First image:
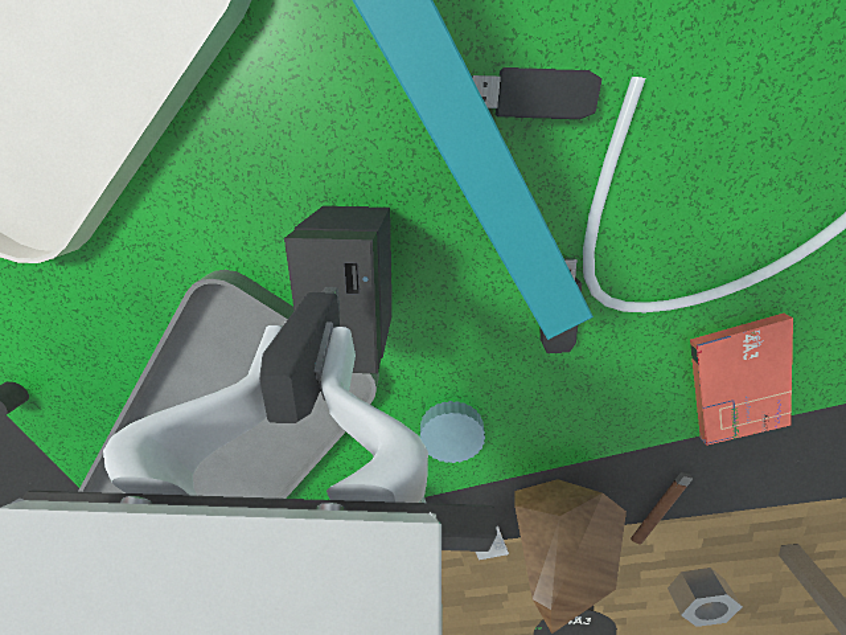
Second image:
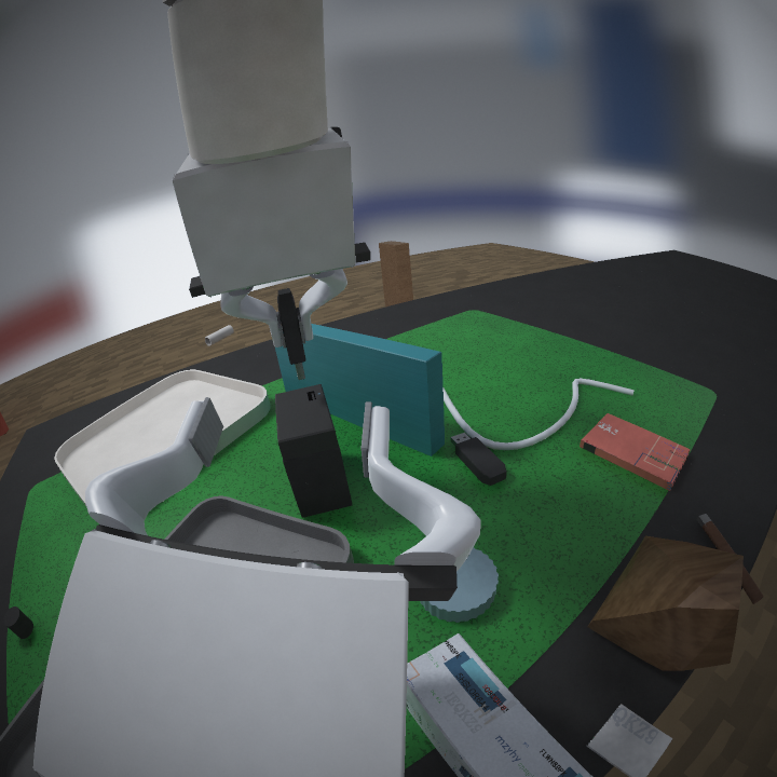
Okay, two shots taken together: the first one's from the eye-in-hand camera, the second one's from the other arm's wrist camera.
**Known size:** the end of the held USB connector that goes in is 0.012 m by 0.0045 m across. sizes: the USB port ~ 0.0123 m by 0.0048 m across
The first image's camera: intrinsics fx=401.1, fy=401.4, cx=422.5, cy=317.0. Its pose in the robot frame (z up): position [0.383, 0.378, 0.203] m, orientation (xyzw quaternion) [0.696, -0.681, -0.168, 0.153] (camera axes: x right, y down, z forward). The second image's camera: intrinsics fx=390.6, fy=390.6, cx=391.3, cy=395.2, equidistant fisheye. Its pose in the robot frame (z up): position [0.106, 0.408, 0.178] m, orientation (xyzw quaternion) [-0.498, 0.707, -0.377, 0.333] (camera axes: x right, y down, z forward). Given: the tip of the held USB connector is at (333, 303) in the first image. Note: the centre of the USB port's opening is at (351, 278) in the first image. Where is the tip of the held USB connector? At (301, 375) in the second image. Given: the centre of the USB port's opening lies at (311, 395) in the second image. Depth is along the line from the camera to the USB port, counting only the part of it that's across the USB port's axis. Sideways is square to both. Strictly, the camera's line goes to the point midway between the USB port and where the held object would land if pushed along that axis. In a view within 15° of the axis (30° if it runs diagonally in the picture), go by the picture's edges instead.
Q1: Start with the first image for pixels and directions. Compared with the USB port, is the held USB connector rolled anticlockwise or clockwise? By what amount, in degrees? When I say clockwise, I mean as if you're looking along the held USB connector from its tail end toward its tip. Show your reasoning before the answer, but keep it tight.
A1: Across its tip, its midline runs from (326, 302) to (339, 303)
Matched to the USB port, that would run from (326, 302) to (339, 303)
So it's rolled about 0°
Answer: 0 degrees

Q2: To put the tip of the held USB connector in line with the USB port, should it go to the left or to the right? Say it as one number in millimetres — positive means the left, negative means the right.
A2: -1.7

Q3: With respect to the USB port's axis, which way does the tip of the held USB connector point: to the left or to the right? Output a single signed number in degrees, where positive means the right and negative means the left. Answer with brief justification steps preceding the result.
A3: Tip at (333, 303)
50 mm back along its center line: (284, 390)
If it were straight, that would be at (284, 391)
The difference has a component of 0.5 px to the left
At about 4.42 px/mm, that's 0.5 / 4.42 = 0.1 mm
Its tail end leans asin(0.1 / 50) = 0° that way
Answer: 0

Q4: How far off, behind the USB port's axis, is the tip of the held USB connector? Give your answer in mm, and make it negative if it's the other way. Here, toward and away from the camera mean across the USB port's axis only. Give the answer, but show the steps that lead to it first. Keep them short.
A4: The first image: tip at (333, 303), USB port at (351, 278)
The second image: tip at (301, 375), USB port at (311, 395)
Let g be the gap along the axis, d the offset away from the first image's camera, and s the offset to the right in the first image
s ≈ -1.7 mm
In the first image it looks 10.4 mm out along the axis: 0.4 g + 0.92 d + 0.01 s = 10.4
In the second image it looks 13.5 mm out along the axis: 0.89 g - 0.41 d - 0.23 s = 13.5
Solving: g = 16.6 mm, d = 4.1 mm
Answer: 4.1
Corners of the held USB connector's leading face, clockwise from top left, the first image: (325, 286), (338, 287), (341, 318), (328, 318)
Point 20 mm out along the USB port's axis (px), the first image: (340, 299)
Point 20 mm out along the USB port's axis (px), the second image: (305, 367)
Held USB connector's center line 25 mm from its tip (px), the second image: (293, 337)
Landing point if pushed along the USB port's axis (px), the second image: (306, 399)
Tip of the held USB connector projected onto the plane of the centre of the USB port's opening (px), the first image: (343, 285)

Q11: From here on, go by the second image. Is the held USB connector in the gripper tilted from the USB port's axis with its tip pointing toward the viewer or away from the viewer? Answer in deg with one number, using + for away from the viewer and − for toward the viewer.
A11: 0
